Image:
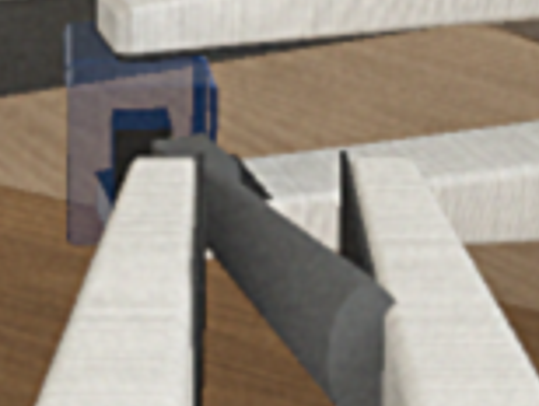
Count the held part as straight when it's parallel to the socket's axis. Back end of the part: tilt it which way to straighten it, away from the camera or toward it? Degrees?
Away from the camera, 2°
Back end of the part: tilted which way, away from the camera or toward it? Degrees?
Toward the camera, 2°
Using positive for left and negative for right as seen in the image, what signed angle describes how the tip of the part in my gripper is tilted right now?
14°
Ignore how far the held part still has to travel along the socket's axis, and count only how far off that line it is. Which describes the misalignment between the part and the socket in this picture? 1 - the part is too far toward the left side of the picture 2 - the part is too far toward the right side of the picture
2
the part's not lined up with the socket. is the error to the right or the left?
to the right
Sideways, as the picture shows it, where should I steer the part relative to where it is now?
Further left
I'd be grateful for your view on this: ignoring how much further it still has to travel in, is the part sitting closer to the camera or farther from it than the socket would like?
closer
